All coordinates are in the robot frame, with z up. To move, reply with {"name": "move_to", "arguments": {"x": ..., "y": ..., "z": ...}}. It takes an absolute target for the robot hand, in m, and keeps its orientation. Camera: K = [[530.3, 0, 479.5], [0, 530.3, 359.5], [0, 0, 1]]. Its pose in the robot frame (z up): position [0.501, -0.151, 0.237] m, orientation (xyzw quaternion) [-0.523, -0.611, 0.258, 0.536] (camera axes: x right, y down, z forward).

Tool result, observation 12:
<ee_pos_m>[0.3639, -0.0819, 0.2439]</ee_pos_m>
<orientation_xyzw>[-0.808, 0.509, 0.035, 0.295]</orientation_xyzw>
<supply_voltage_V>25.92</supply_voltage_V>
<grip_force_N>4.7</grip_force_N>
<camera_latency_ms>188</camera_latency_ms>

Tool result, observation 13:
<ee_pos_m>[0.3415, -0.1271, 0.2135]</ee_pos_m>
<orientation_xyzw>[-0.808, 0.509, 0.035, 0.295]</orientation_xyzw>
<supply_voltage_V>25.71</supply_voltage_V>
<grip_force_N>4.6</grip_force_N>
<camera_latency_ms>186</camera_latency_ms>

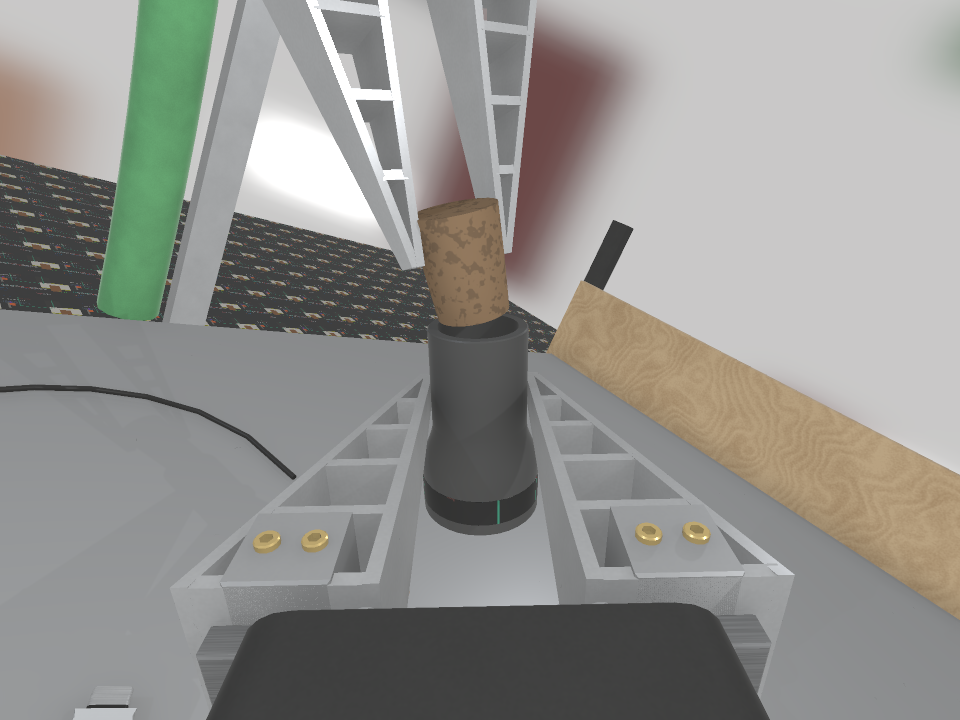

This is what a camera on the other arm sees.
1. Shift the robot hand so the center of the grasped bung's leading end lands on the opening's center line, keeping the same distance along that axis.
{"name": "move_to", "arguments": {"x": 0.3434, "y": -0.1261, "z": 0.2139}}

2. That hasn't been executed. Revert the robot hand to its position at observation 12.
{"name": "move_to", "arguments": {"x": 0.3639, "y": -0.0819, "z": 0.2439}}

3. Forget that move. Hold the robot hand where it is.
{"name": "move_to", "arguments": {"x": 0.3415, "y": -0.1271, "z": 0.2135}}
